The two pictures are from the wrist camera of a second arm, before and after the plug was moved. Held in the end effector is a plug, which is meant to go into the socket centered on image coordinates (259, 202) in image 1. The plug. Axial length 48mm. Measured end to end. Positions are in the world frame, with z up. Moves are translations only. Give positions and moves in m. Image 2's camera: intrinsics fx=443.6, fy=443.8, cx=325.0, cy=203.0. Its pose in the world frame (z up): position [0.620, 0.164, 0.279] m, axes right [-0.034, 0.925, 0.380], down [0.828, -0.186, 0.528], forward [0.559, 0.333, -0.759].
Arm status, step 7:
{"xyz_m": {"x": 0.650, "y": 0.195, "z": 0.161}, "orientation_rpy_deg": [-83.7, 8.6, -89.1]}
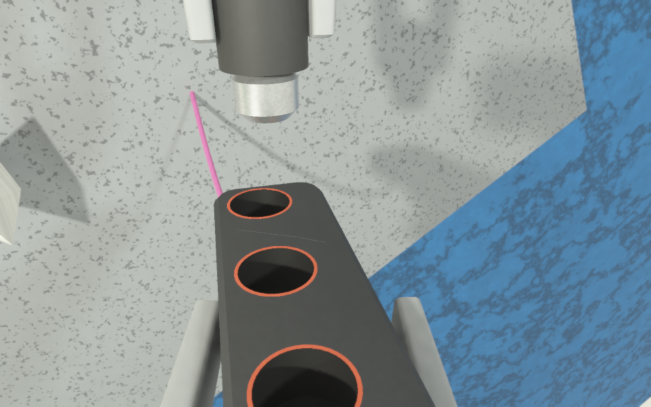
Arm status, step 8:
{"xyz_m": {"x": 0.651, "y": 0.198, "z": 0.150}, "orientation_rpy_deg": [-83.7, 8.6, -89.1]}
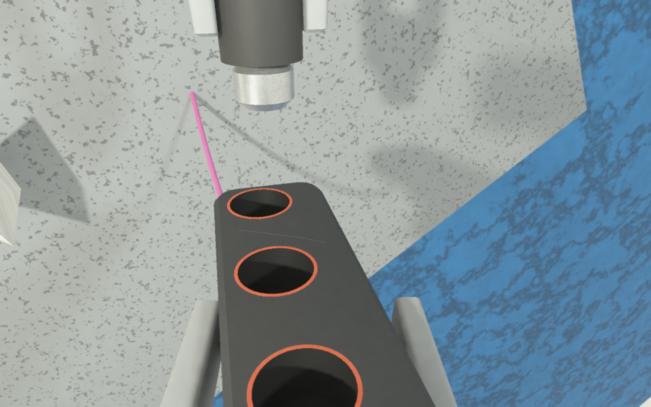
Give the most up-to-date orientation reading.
[-83.7, 8.6, -89.1]
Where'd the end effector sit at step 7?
{"x": 0.650, "y": 0.195, "z": 0.161}
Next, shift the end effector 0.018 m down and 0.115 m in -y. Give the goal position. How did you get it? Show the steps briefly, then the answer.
Now at {"x": 0.651, "y": 0.198, "z": 0.150}
Move by {"x": 0.000, "y": -0.115, "z": -0.018}
x: 0.651 + 0.000 = 0.651
y: 0.198 - 0.115 = 0.083
z: 0.150 - 0.018 = 0.132
=> {"x": 0.651, "y": 0.083, "z": 0.132}
